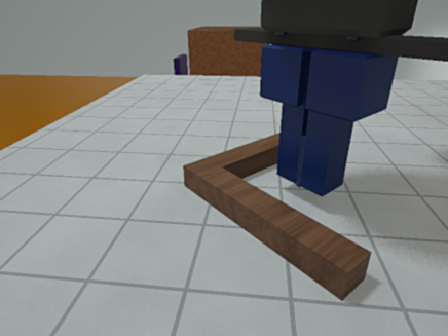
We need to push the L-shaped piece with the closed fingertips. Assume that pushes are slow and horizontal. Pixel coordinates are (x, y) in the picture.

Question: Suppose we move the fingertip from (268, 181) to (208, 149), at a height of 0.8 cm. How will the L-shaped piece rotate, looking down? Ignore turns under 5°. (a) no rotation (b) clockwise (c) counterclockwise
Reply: a
